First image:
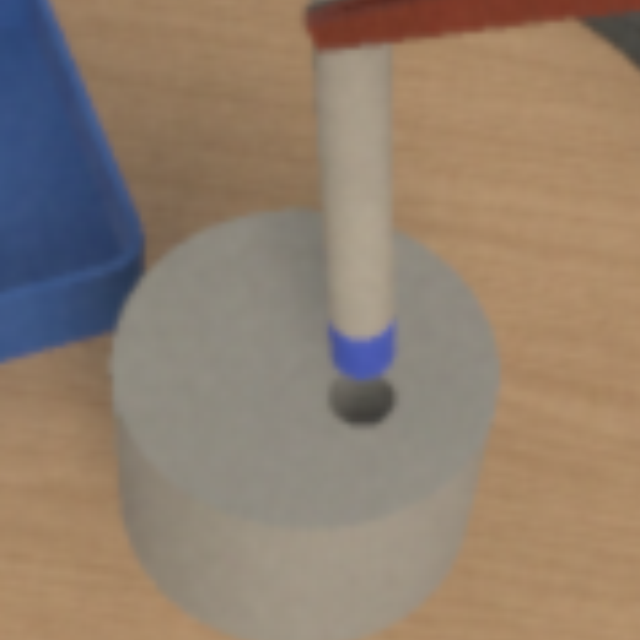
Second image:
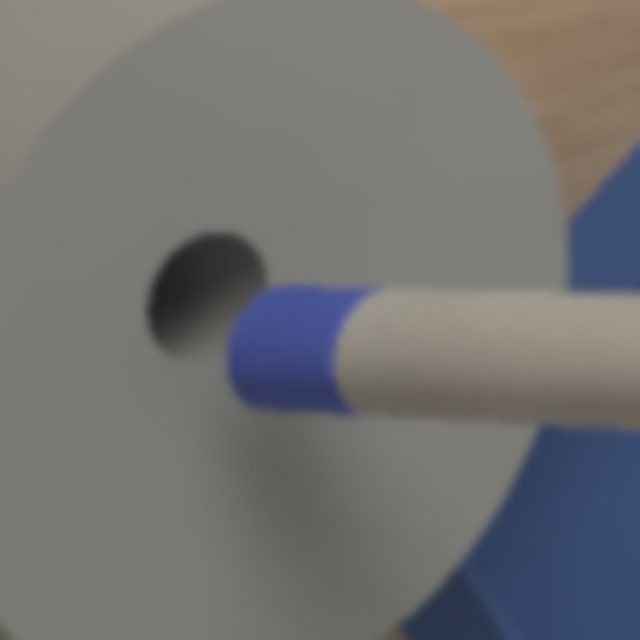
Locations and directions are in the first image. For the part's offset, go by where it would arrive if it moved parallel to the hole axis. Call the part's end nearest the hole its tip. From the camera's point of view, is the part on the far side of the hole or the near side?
The far side
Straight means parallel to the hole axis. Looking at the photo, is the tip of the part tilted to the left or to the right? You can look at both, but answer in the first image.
To the right.
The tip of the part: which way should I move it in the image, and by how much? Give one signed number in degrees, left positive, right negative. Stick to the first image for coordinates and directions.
5.4°
